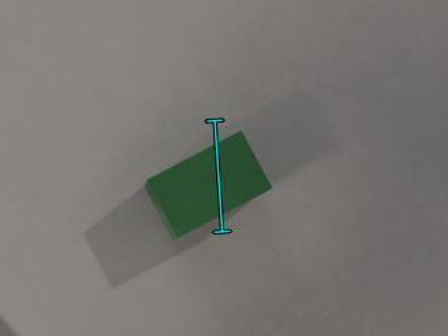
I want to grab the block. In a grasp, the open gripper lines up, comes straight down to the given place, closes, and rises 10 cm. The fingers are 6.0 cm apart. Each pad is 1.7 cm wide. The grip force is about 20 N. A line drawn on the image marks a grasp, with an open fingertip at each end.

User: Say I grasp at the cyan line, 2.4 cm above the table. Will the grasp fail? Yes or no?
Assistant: No
